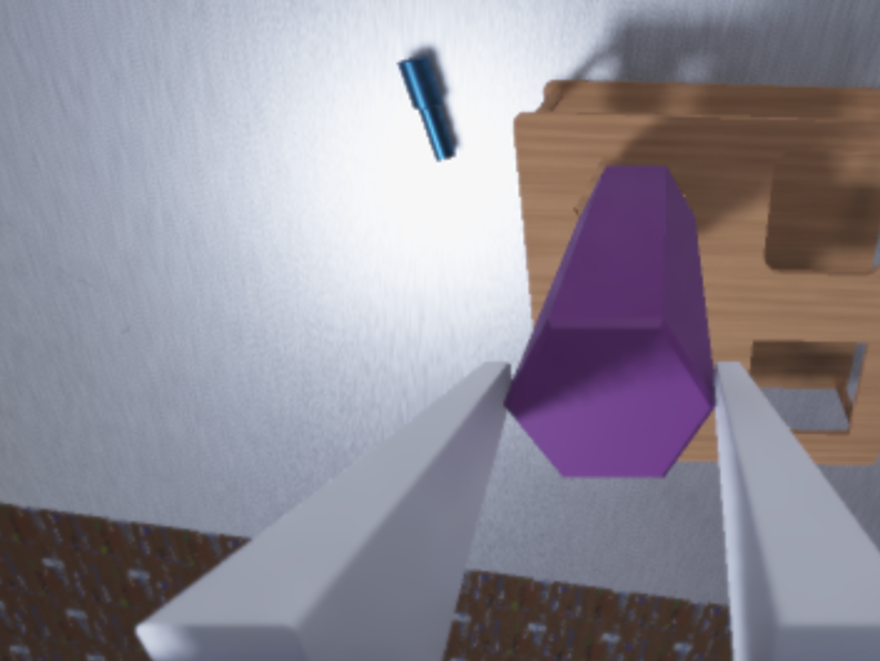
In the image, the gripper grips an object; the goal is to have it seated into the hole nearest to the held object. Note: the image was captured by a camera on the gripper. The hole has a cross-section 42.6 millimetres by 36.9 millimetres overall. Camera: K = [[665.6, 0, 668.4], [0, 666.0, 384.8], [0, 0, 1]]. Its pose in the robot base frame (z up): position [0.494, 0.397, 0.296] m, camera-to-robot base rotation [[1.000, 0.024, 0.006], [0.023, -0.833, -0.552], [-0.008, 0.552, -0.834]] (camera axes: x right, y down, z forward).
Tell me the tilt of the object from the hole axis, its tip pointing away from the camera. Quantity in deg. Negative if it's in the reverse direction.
3.4
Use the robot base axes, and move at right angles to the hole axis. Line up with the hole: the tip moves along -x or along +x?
-x
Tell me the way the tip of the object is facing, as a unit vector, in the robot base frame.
[-0.01, -0.06, -1.00]
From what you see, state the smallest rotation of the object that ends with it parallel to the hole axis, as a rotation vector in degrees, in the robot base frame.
[3, 0, 0]
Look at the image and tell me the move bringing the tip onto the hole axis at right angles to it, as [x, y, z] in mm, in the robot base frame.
[-1.7, -1.5, 0.0]
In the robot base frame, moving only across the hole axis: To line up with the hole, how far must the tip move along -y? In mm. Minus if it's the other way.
1.5
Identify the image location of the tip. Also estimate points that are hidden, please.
(637, 216)
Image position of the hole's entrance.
(633, 211)
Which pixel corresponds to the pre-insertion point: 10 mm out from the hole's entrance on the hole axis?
(632, 221)
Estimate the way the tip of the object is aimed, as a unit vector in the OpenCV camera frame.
[0.00, -0.50, 0.86]
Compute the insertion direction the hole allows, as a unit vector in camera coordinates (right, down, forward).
[0.01, -0.55, 0.83]
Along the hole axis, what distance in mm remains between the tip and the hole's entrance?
Can't tell exactly at this size: about 0 to 23 mm. A closer look would settle it.
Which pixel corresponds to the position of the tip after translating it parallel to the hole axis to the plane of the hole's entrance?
(638, 207)
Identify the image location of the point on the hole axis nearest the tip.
(632, 220)
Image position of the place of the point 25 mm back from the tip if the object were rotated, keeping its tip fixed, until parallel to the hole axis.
(633, 243)
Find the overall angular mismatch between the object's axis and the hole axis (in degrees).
3.4
